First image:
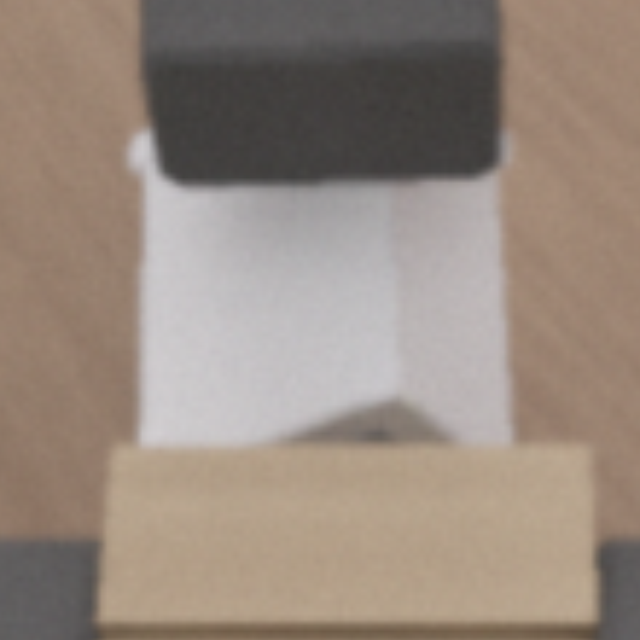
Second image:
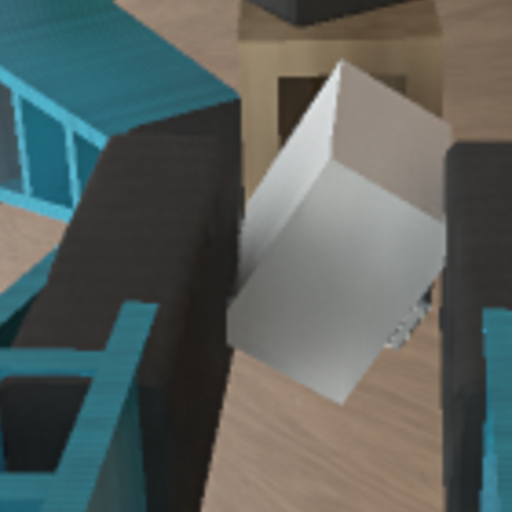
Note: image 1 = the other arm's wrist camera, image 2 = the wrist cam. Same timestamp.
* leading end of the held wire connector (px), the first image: [328, 488]
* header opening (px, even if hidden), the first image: [358, 553]
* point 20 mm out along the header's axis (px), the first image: [366, 249]
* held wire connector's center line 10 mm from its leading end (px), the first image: [324, 324]
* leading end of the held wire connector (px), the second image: [348, 162]
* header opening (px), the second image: [342, 158]
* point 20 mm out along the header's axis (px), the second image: [356, 272]
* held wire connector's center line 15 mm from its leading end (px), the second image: [340, 242]
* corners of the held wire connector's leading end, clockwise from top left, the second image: [342, 57], [451, 124], [354, 260], [248, 200]
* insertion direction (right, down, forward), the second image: [-0.08, -0.52, 0.85]
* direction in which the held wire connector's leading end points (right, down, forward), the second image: [0.01, -0.49, 0.87]
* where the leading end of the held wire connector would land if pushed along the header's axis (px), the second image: [345, 141]
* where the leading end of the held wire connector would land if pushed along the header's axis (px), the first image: [325, 557]
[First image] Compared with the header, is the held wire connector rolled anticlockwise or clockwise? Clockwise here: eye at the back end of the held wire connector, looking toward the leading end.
clockwise
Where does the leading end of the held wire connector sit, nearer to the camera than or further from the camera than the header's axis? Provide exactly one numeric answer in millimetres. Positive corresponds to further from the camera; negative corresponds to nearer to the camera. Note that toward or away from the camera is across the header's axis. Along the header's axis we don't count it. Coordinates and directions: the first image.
0
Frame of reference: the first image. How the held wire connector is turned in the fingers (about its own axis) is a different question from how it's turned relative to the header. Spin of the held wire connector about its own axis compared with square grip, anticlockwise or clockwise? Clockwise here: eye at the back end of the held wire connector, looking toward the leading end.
clockwise
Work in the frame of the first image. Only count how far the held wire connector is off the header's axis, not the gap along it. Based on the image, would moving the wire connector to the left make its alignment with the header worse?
Yes
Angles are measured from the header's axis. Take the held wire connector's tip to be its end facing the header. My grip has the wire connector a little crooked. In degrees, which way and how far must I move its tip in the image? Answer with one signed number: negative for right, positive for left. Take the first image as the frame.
2.6°
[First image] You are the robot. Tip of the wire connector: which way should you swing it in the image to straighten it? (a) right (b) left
b
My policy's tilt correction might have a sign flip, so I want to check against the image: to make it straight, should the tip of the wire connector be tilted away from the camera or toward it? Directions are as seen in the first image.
The tip should be tilted toward the camera.
